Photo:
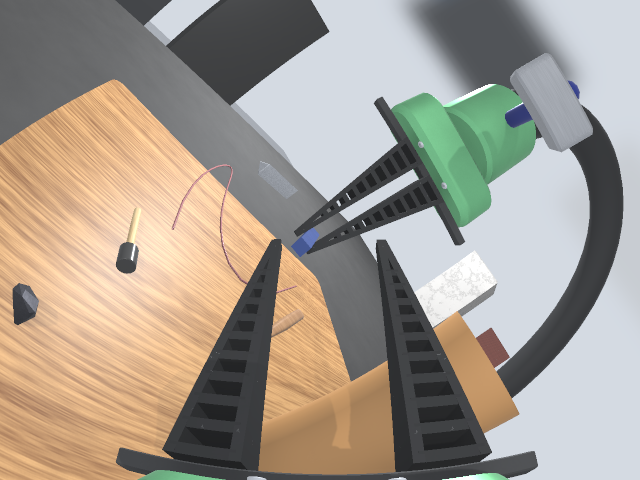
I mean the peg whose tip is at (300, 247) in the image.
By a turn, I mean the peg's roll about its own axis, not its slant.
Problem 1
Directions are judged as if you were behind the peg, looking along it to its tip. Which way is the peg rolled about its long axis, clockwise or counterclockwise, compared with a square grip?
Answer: Clockwise

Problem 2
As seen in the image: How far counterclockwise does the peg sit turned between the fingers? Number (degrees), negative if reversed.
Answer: +9

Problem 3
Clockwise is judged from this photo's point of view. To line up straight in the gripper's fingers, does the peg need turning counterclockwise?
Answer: No
